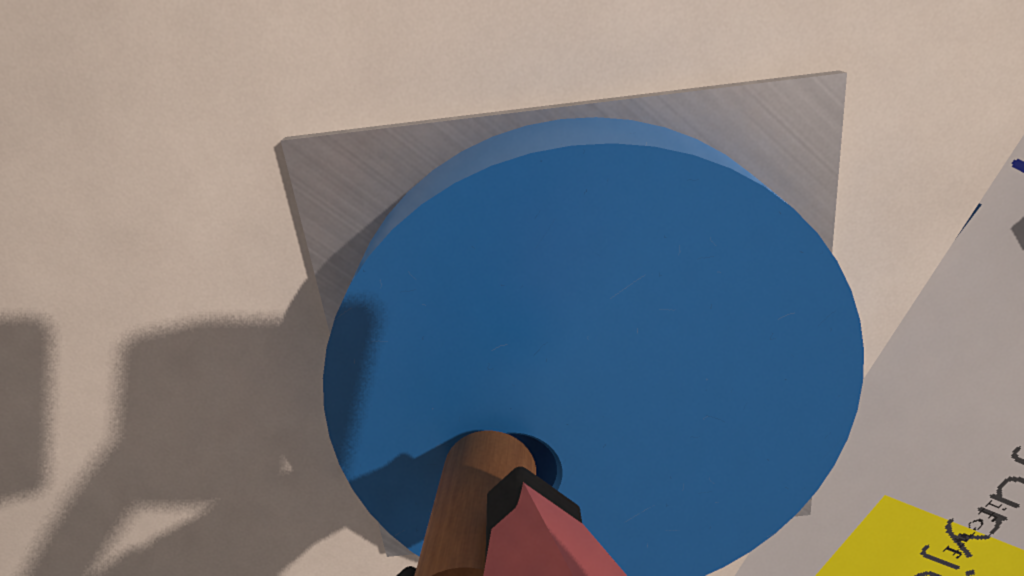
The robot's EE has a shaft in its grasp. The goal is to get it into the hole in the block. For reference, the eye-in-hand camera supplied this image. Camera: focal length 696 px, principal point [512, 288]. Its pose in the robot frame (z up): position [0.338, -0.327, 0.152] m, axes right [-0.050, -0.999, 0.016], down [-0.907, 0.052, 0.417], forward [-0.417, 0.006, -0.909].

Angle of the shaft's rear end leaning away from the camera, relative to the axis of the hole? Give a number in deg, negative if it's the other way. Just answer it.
-8
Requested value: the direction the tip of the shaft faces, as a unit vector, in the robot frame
[-0.15, -0.05, -0.99]
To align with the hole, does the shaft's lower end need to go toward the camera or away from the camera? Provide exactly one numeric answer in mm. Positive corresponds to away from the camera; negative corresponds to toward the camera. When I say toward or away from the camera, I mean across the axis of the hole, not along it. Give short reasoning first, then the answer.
Tip at [490, 472], hole at [511, 474]
Gap along the axis ≈ 4.3 mm
Pushed straight in, it lands at [490, 459]
Its miss has a component of 15.3 px toward the camera
Scale that way ≈ 3.6 px/mm
Offset = 15.3 / 3.6 = 4.2 mm
Answer: 4.2
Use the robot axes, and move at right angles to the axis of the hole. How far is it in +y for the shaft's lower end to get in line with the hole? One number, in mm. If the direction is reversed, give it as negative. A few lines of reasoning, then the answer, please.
Move right ≈ 4.7 mm, along [-0.05, -1.00, 0.00]
Move away from the camera ≈ 4.2 mm, along [-1.00, 0.05, 0.00]
y: 4.7 × -1.0 + 4.2 × 0.05 = -4.5 mm
Answer: -4.5
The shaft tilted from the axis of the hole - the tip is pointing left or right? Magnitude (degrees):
4° right
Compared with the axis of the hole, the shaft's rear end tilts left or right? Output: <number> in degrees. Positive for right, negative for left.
-4
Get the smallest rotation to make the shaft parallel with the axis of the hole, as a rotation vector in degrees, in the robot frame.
[3, -8, 0]
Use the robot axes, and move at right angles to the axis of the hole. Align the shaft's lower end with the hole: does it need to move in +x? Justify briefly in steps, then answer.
Move right ≈ 4.7 mm, along [-0.05, -1.00, 0.00]
Move away from the camera ≈ 4.2 mm, along [-1.00, 0.05, 0.00]
x: 4.7 × -0.05 + 4.2 × -1.0 = -4.4 mm
Answer: no
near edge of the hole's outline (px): [511, 436]
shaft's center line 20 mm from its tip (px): [481, 529]
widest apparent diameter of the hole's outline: 92 px
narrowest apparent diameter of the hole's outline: 73 px
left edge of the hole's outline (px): [465, 475]
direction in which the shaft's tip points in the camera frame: [0.05, -0.28, 0.96]
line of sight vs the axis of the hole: 40°
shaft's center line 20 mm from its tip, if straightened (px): [488, 541]
